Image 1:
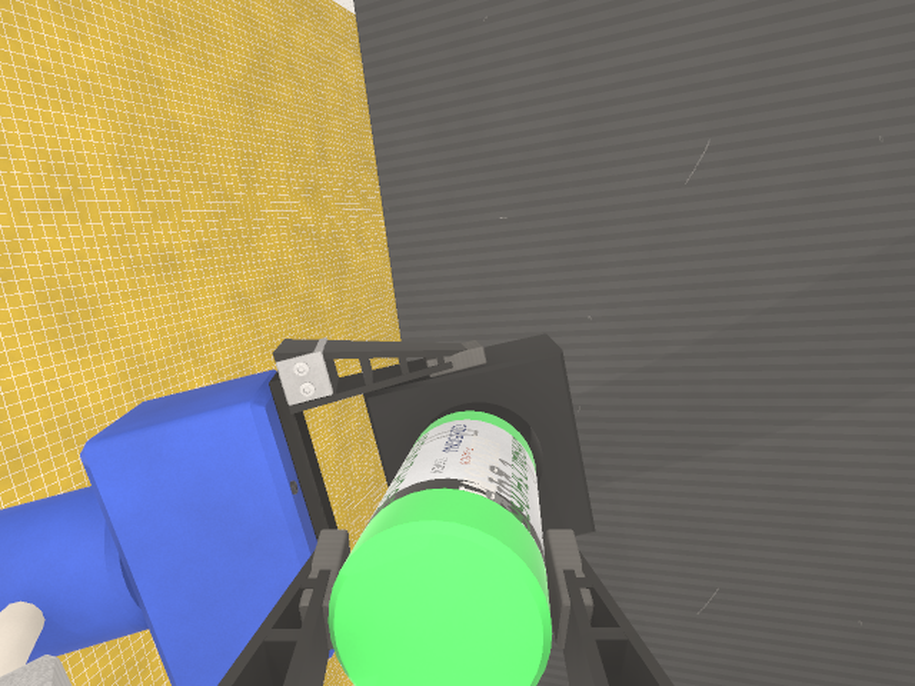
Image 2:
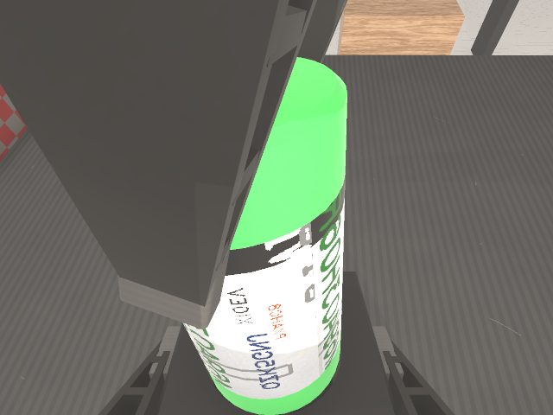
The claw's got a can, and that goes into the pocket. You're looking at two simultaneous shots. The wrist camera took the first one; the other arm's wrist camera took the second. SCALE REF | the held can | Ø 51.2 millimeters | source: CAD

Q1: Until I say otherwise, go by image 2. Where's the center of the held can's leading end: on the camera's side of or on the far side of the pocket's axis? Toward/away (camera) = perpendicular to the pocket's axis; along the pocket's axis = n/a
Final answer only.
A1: camera's side

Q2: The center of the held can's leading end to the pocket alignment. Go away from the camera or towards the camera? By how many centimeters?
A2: 0.26 cm away

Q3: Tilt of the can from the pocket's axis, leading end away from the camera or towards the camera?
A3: away

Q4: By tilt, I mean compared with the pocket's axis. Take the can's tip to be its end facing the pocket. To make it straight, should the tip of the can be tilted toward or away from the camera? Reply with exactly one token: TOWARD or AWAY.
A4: TOWARD

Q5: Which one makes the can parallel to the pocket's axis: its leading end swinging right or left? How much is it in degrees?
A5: 6 degrees left

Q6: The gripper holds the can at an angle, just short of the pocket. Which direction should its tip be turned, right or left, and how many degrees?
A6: Left, 6 degrees

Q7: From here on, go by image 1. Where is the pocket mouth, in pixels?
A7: (477, 465)

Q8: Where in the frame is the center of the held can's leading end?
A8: (472, 471)

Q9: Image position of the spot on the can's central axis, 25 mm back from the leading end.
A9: (466, 496)

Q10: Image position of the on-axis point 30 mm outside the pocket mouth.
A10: (482, 501)

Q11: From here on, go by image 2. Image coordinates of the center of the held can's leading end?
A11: (273, 343)

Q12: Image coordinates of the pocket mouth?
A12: (273, 343)

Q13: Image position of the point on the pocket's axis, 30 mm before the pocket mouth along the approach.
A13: (272, 291)

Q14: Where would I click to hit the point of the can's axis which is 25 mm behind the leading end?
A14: (265, 306)

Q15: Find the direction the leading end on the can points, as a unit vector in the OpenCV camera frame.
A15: [0.11, 0.77, 0.62]

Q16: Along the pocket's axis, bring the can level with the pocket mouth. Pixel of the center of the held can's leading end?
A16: (273, 349)

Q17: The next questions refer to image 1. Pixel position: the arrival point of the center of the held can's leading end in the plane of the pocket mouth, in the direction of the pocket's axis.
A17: (471, 467)
